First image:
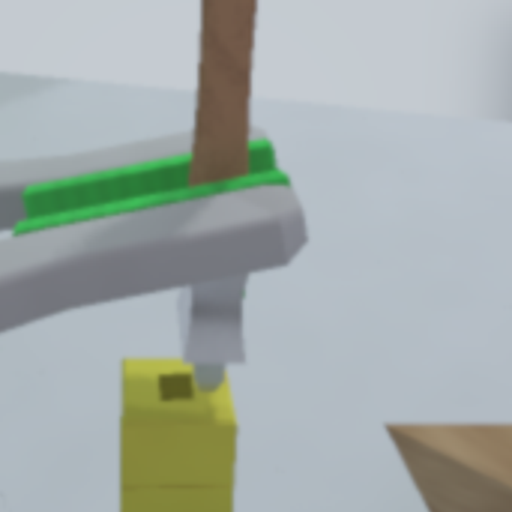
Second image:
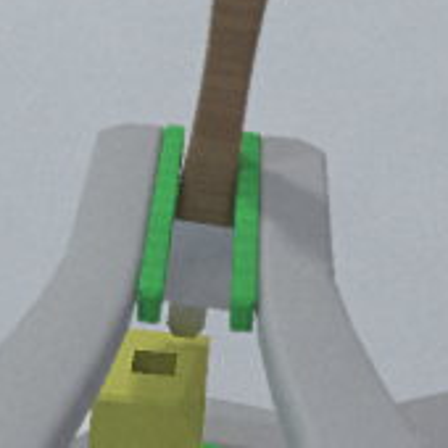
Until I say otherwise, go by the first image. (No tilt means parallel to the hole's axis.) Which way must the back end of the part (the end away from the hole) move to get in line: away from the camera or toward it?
Away from the camera
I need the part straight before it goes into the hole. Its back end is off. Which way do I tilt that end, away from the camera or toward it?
Away from the camera.
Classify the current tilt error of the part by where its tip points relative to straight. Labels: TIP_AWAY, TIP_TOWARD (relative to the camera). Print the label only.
TIP_AWAY
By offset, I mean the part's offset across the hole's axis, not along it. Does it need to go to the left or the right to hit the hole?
left
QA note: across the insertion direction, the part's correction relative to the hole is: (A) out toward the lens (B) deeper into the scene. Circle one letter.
B
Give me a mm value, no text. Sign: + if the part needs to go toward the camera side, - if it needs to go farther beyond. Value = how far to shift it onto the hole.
-3
